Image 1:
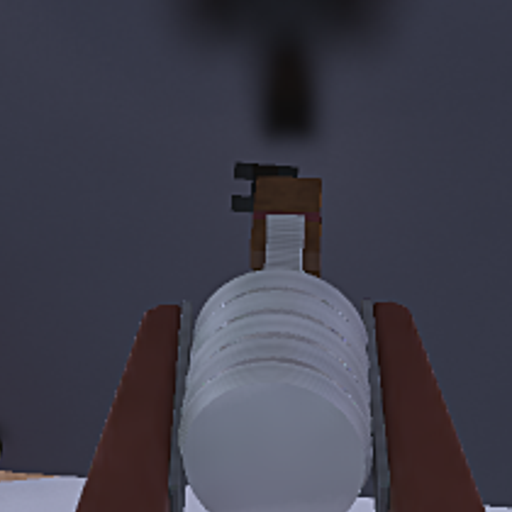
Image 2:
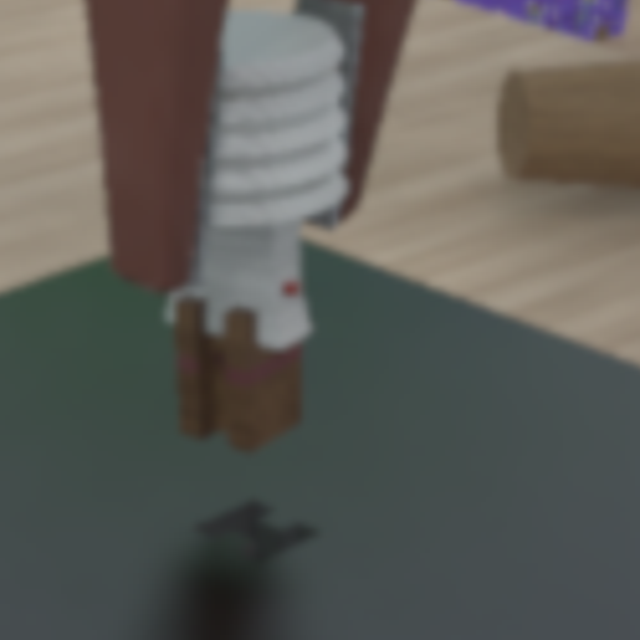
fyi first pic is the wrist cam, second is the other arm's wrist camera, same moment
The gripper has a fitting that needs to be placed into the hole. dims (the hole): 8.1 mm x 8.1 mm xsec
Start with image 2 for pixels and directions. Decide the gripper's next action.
Tilt the fitting's rear end 6° right, pivoting on its leading end. Roll it 5° clockwise, as seen from its rear end. Move the fitting 2.0 mm right and 5.3 mm towards the camera. Then slide it straight in.

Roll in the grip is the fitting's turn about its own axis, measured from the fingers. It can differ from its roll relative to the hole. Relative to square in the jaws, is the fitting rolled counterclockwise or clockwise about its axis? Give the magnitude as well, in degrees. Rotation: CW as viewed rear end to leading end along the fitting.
0°

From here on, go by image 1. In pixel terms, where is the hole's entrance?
(264, 189)

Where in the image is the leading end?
(289, 203)

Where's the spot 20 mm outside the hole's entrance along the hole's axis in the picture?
(260, 321)

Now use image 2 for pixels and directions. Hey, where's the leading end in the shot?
(241, 429)

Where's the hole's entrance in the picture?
(256, 530)

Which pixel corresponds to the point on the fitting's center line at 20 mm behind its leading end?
(232, 215)

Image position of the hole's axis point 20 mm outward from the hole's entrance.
(273, 321)

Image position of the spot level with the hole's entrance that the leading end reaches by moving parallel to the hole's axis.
(236, 500)

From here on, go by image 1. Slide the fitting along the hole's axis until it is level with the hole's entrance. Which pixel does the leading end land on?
(289, 160)

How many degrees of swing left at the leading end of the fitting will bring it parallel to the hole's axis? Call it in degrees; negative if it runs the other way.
2

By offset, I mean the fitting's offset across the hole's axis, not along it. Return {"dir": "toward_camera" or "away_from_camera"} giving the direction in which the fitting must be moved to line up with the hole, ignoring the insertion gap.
{"dir": "away_from_camera"}

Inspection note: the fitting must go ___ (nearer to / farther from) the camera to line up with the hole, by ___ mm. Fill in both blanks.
Farther from, 4.7 mm
